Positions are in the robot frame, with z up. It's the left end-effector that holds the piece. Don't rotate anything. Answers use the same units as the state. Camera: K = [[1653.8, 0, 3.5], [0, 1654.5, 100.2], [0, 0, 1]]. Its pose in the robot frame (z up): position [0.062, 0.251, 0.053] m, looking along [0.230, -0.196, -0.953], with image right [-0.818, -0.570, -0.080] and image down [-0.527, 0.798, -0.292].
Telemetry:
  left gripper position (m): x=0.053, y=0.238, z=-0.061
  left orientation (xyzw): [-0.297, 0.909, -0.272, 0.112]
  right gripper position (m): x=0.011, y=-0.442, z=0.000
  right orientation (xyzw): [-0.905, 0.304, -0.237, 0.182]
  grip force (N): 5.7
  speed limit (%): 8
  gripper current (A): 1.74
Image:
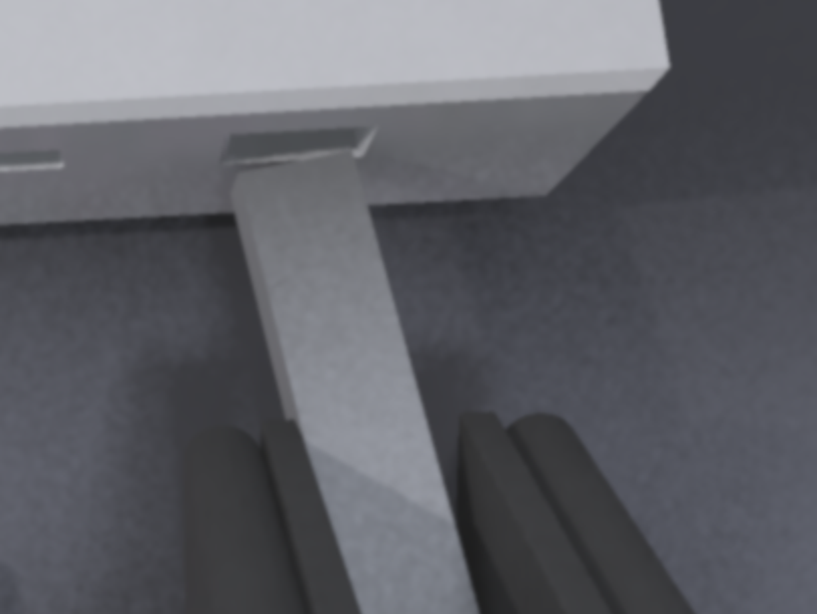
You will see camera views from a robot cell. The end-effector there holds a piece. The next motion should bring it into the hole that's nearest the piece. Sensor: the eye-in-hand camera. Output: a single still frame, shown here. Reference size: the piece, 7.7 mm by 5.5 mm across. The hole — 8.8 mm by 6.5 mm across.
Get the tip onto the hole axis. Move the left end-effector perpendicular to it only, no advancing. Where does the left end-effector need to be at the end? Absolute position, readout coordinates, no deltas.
x=0.053, y=0.238, z=-0.057

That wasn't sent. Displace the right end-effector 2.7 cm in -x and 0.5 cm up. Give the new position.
x=-0.016, y=-0.442, z=0.005
